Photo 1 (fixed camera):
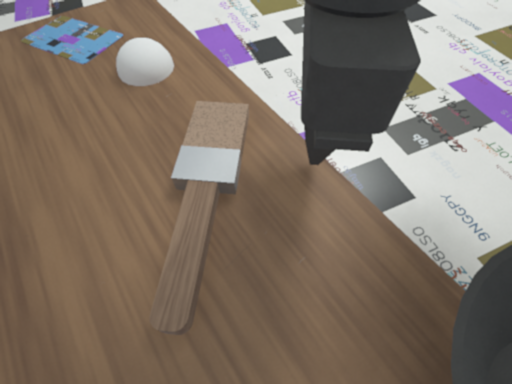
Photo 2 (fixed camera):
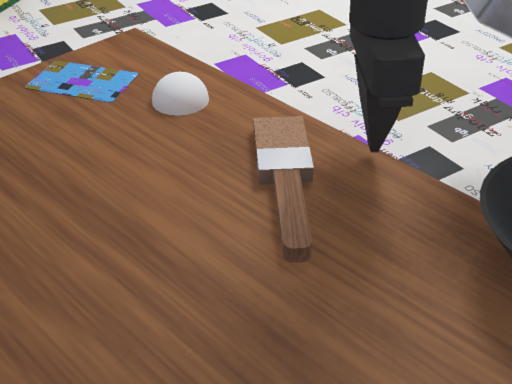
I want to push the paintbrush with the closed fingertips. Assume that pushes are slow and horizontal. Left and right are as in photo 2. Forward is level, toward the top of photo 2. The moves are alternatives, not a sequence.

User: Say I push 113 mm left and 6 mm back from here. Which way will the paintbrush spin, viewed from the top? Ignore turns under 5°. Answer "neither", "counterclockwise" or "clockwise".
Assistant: counterclockwise

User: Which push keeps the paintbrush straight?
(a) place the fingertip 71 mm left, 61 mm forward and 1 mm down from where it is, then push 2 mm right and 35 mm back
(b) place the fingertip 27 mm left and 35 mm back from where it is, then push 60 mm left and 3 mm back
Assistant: (a)

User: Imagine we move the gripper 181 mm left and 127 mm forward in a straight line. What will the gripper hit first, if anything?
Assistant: The paintbrush

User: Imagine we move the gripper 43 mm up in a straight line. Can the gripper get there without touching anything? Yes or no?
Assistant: Yes

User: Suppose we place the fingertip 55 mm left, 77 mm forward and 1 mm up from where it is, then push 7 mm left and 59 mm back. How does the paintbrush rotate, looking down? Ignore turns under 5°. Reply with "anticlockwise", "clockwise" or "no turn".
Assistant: no turn

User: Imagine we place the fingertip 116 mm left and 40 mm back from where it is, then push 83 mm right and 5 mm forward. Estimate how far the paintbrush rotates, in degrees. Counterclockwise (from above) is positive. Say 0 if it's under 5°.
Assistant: 35

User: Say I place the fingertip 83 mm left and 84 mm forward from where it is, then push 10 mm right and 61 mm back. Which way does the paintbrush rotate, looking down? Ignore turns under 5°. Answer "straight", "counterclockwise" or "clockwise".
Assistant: straight

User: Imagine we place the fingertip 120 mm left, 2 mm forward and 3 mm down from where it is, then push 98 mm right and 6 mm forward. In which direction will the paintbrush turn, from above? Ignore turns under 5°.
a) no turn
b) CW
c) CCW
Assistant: b

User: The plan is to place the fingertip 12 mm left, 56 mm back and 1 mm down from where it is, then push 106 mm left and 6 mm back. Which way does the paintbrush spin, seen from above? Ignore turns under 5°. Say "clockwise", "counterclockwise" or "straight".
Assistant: clockwise

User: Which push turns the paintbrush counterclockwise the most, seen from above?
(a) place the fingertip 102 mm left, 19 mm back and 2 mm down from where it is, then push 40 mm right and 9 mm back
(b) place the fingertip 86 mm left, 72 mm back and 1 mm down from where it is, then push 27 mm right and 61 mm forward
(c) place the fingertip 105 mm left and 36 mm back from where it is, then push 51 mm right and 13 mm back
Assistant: (c)

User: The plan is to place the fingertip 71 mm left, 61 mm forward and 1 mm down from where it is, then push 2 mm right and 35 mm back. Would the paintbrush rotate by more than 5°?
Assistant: No.

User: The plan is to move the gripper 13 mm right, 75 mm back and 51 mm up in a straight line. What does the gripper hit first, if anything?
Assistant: Nothing
